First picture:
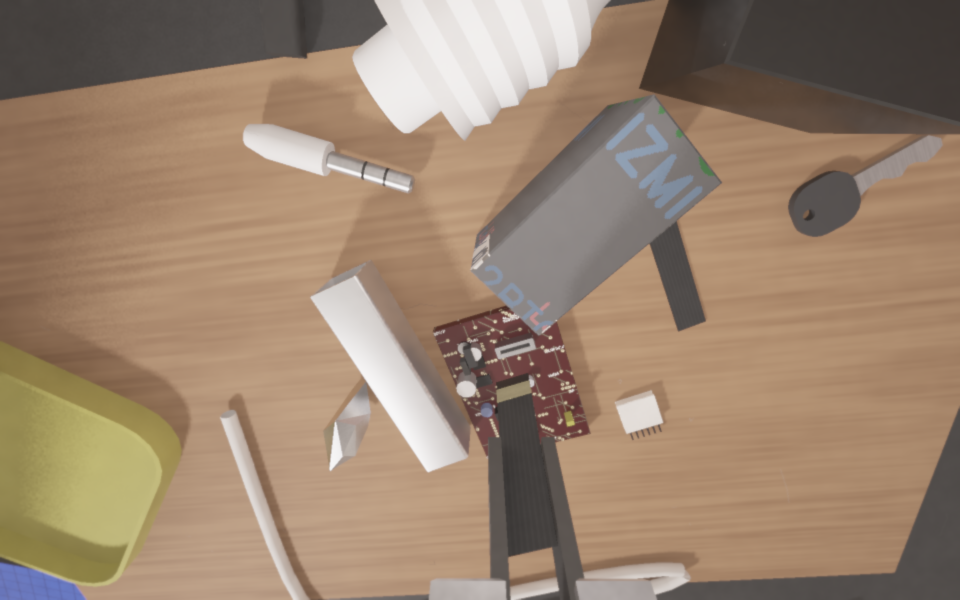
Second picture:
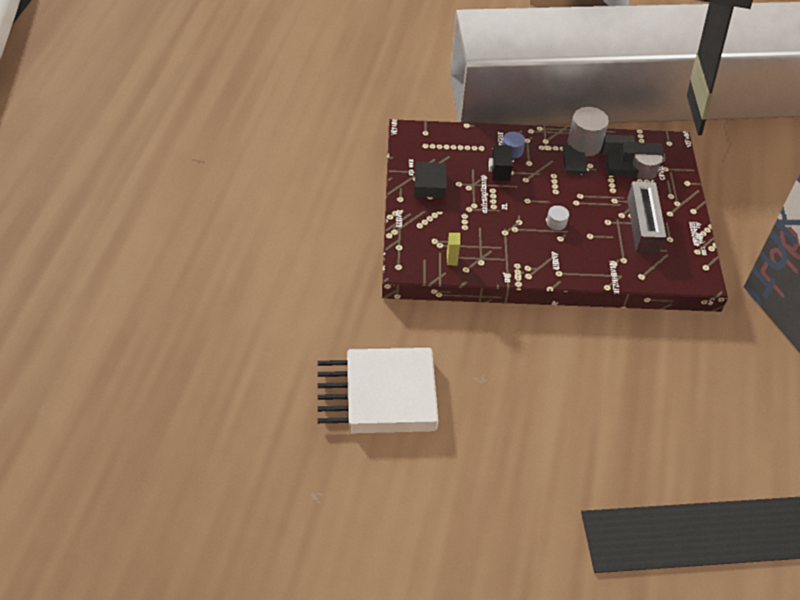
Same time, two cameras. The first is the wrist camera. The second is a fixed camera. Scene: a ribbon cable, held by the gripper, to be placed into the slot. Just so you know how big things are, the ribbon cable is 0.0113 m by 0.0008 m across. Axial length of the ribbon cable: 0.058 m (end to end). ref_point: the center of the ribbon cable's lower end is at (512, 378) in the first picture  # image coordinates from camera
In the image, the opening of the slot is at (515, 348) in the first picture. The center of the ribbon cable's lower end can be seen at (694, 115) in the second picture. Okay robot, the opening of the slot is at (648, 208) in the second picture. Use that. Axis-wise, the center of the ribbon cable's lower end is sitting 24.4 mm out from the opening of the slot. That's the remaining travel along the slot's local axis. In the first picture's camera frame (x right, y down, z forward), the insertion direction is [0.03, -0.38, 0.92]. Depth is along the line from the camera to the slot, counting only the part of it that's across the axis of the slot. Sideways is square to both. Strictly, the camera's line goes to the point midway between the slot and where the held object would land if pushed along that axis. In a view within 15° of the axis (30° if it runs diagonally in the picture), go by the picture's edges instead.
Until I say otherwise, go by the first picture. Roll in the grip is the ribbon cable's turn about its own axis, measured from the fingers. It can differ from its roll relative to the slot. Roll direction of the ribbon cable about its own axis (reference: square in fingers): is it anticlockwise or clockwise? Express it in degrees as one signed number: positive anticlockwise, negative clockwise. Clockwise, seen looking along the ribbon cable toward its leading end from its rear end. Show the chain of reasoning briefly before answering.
Across its leading end, its midline runs from (496, 383) to (528, 373)
Square in the fingers, that would run from (495, 378) to (529, 378)
So it's rolled about 21° anticlockwise
Answer: +21
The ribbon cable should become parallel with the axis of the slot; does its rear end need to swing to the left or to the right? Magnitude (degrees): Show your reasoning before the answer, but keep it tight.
Leading end at (512, 378)
50 mm back along its center line: (527, 516)
If it were straight, that would be at (521, 504)
The difference has a component of 5.3 px to the right
At about 4.47 px/mm, that's 5.3 / 4.47 = 1.2 mm
Its rear end leans asin(1.2 / 50) = 1° that way, so its leading end points to the left
Answer: 1° left
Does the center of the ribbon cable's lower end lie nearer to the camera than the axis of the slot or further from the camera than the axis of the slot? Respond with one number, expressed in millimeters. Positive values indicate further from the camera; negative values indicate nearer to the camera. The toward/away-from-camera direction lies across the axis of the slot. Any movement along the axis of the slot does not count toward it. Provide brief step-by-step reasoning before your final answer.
The first picture: leading end at (512, 378), slot at (515, 348)
The second picture: leading end at (694, 115), slot at (648, 208)
Let g be the gap along the axis, d the offset away from the first picture's camera, and s the offset to the right in the first picture
s ≈ -2.0 mm
In the first picture it looks 9.7 mm out along the axis: 0.49 g + 0.87 d + 0.01 s = 9.7
In the second picture it looks 19.1 mm out along the axis: 0.72 g - 0.09 d - 0.69 s = 19.1
Solving: g = 24.3 mm, d = -2.5 mm
Answer: -2.5
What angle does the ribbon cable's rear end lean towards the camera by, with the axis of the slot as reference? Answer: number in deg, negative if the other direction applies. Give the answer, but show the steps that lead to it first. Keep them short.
Leading end at (512, 378)
50 mm back along its center line: (527, 516)
If it were straight, that would be at (521, 504)
The difference has a component of 13.7 px further from the camera
At about 3.25 px/mm, that's 13.7 / 3.25 = 4.2 mm
Its rear end leans asin(4.2 / 50) = 5° that way, so its leading end points nearer to the camera
Answer: -5
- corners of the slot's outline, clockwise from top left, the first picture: (499, 351), (529, 342), (530, 346), (501, 354)
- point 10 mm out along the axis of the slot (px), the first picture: (516, 362)
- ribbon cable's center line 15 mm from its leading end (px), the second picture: (709, 50)
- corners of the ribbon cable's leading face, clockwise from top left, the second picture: (686, 95), (690, 95), (702, 135), (697, 135)
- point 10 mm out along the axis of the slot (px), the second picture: (660, 174)
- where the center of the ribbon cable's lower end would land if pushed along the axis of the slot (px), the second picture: (662, 204)
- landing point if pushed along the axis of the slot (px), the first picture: (509, 343)
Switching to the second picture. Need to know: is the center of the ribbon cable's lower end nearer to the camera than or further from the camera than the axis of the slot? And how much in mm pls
2.3 mm further
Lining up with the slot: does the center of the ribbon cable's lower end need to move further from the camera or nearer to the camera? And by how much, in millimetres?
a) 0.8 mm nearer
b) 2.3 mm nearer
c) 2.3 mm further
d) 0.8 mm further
b
